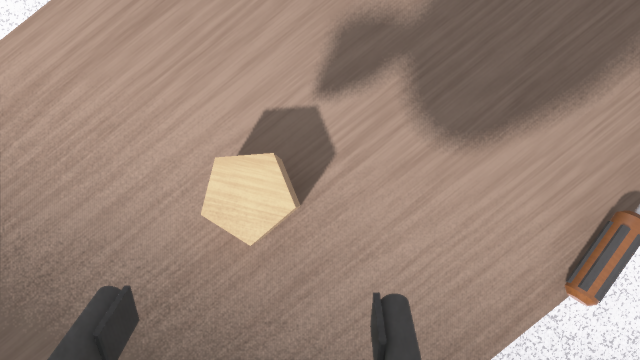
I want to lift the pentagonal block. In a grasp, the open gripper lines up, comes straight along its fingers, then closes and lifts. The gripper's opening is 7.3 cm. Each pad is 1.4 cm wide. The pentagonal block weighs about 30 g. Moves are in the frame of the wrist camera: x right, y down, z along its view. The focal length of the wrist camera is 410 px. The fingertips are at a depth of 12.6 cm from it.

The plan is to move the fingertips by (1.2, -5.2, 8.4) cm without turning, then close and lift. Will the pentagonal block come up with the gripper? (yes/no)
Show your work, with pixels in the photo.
Open fingertips: (232, 152) and (374, 155)
Their height above the table: 2.6 cm
Way in: a finger hits the pentagonal block at (226, 176).
Answer: no
